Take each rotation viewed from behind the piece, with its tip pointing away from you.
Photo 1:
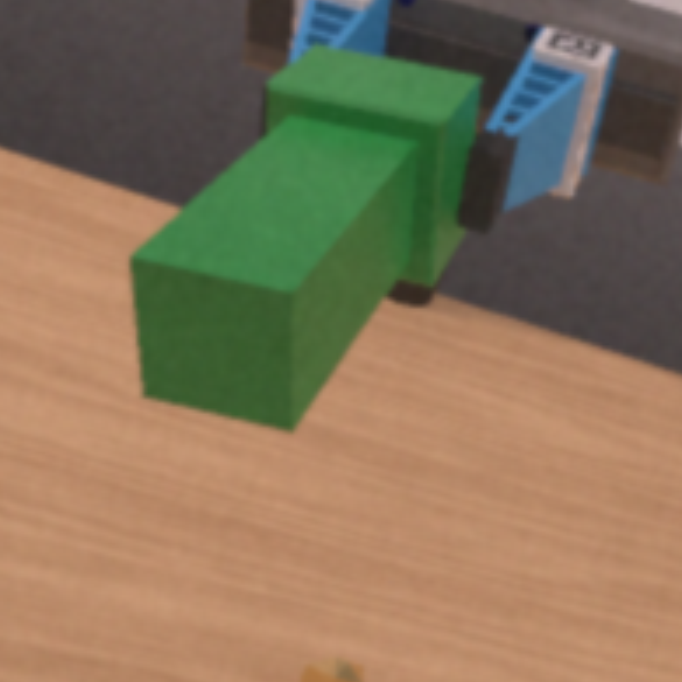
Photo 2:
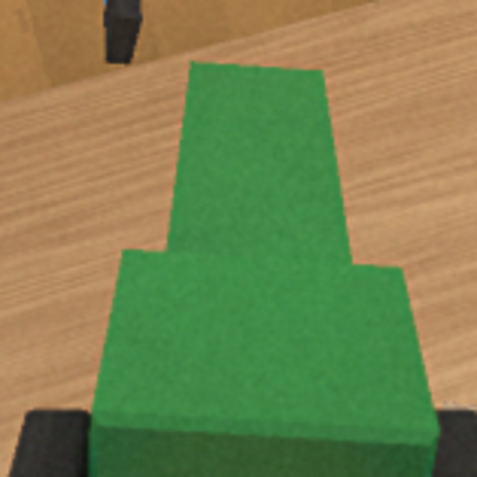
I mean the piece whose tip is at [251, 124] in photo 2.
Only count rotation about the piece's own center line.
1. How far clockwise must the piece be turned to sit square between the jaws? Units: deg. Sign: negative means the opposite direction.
-5
